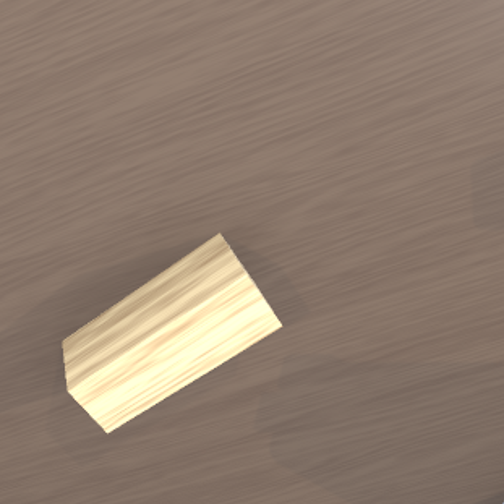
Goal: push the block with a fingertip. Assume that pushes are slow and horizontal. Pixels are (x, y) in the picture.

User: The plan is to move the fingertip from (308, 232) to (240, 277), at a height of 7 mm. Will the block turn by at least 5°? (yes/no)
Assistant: no
